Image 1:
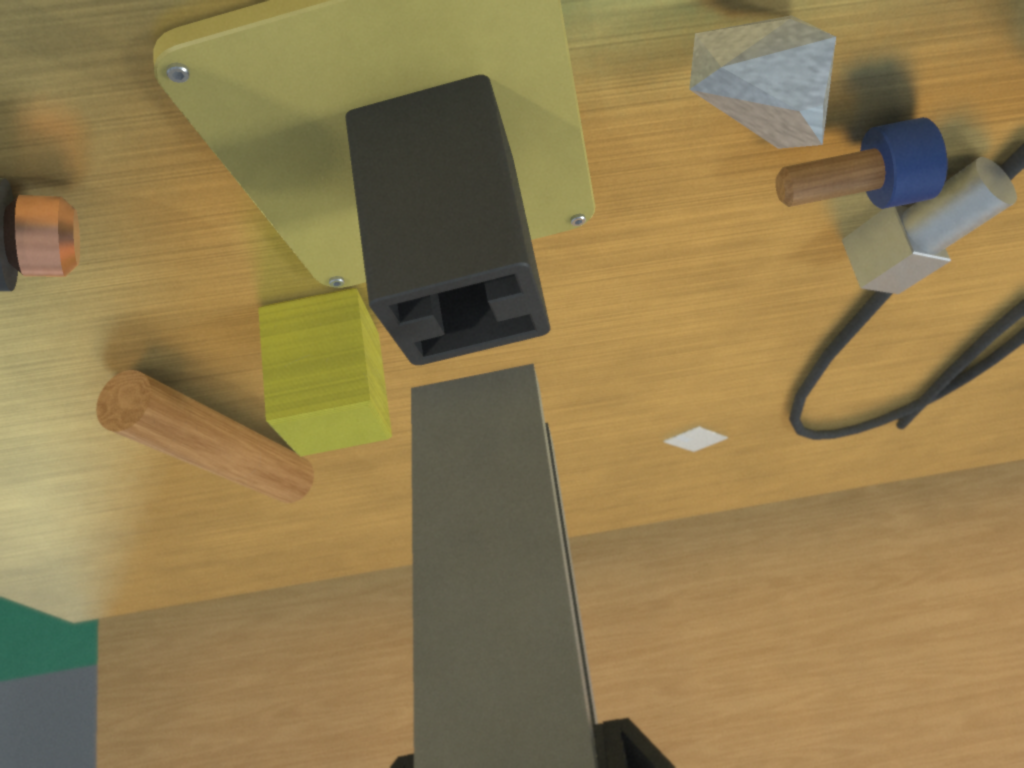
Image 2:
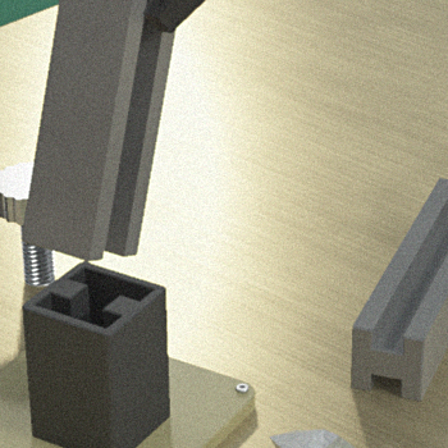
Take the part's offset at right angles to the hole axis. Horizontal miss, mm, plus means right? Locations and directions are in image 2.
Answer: -3.9 mm
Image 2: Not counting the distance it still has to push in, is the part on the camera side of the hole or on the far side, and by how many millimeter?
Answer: On the camera side, 4.6 mm.
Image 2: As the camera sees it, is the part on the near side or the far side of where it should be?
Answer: the near side
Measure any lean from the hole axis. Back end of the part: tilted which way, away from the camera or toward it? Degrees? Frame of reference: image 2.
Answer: Away from the camera, 18.0°
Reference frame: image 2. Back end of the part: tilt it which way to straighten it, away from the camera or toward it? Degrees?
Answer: Toward the camera, 18.0°
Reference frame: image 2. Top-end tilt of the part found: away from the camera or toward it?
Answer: The top end is tilted 18.0° away from the camera.
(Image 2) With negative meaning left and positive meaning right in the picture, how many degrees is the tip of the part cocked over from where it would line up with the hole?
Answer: -12.2°
